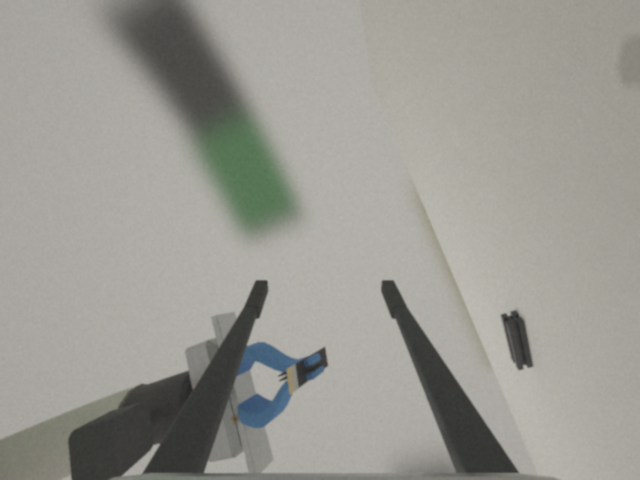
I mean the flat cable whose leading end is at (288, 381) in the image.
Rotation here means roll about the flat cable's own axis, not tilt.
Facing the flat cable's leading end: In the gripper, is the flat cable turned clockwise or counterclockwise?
Clockwise
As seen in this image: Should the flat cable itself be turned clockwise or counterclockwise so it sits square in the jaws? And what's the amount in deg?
Counterclockwise, 10°
